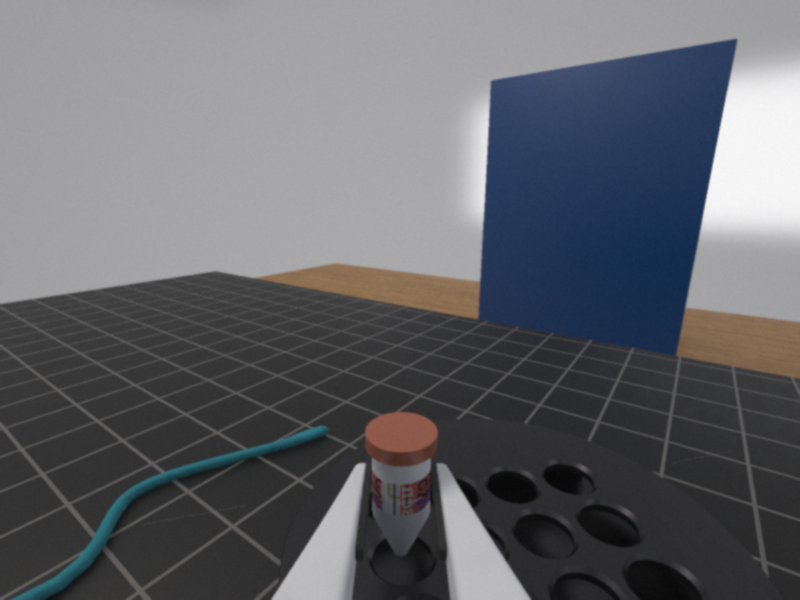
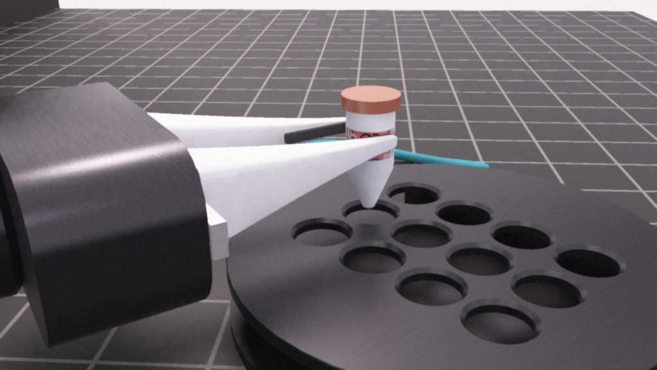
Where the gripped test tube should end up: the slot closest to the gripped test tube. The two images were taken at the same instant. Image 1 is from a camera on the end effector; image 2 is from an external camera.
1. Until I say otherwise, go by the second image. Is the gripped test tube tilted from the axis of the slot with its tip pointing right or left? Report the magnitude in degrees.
0 degrees

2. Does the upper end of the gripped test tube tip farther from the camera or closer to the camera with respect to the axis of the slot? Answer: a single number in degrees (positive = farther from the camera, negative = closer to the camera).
0
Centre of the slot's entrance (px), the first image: (402, 554)
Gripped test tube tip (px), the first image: (400, 550)
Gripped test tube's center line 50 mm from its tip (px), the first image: (401, 440)
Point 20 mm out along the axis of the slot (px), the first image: (402, 513)
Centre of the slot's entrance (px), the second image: (370, 211)
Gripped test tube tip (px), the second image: (368, 205)
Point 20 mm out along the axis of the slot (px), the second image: (371, 171)
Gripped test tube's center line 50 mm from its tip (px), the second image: (370, 102)
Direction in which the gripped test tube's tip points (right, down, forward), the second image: [0.00, 0.92, 0.40]
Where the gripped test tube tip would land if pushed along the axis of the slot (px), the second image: (368, 210)
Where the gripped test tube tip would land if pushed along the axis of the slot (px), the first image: (400, 556)
